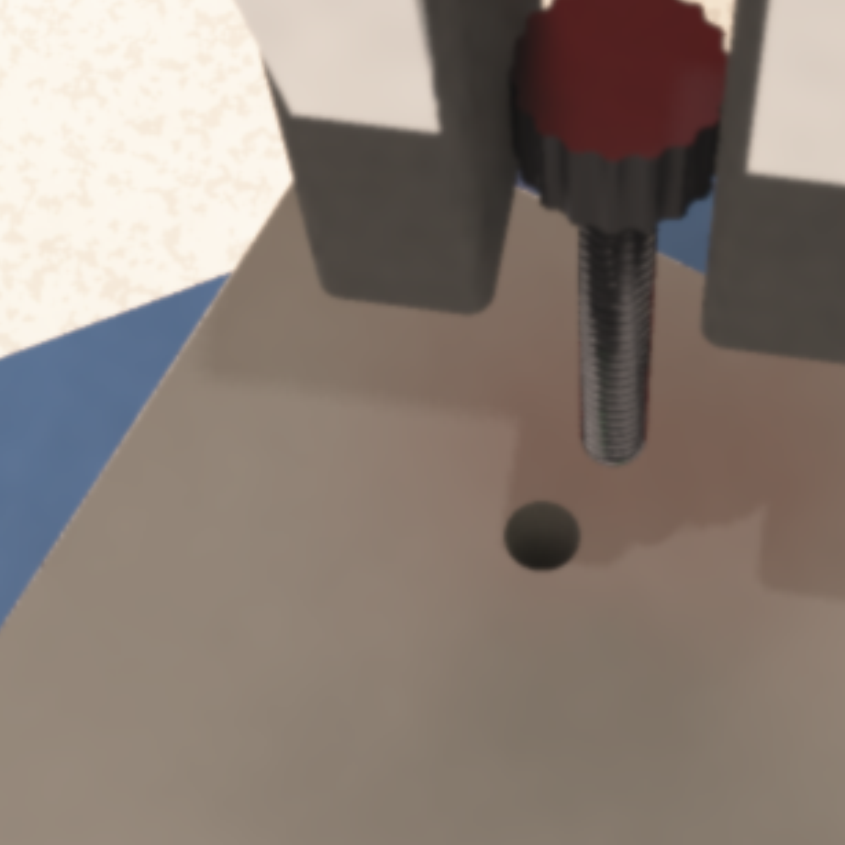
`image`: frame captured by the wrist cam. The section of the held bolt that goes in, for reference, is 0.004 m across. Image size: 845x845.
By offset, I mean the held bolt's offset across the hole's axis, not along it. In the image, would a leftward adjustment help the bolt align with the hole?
Yes
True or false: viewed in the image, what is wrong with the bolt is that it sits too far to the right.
True
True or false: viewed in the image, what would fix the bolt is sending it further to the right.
False
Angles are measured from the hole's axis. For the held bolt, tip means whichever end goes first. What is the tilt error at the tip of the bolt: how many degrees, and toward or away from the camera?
3.7° toward the camera
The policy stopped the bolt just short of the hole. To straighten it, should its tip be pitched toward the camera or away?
Its tip should be pitched away from the camera.
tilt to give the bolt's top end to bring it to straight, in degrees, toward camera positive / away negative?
+3.7°
